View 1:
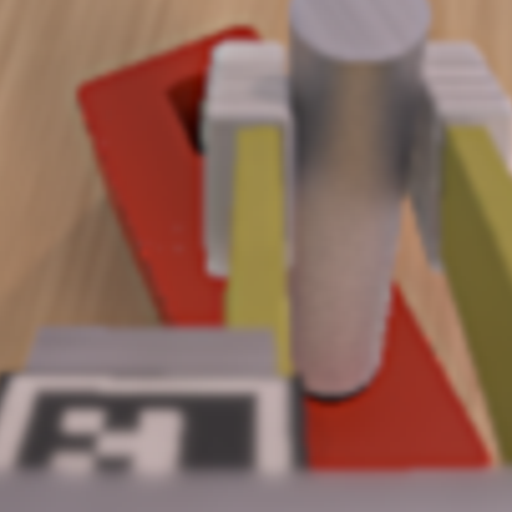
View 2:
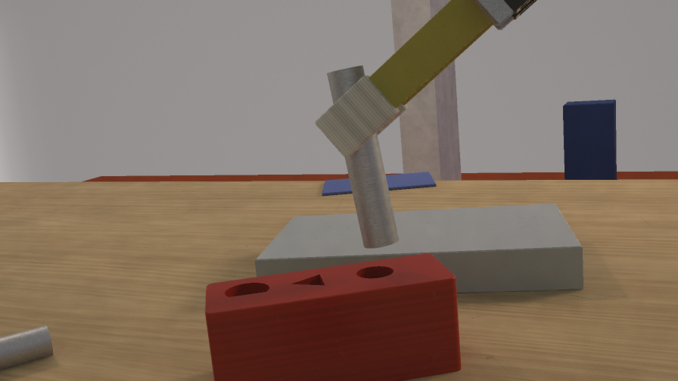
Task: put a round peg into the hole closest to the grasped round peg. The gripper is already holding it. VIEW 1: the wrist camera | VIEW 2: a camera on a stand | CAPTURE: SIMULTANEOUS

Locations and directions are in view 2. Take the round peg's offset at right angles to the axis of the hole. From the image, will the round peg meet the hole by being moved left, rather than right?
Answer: Yes
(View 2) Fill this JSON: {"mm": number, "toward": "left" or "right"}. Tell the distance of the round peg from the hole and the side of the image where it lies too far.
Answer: {"mm": 3, "toward": "right"}
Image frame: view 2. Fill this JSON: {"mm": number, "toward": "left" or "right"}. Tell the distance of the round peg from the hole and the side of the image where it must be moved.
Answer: {"mm": 3, "toward": "left"}
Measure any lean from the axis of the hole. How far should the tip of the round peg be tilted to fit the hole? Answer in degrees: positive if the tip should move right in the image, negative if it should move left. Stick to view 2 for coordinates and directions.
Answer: -7°
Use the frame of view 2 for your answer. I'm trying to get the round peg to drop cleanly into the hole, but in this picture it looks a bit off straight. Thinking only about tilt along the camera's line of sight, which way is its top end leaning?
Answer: Away from the camera
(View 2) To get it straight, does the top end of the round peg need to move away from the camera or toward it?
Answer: Toward
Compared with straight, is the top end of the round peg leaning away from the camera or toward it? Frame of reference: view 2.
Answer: Away
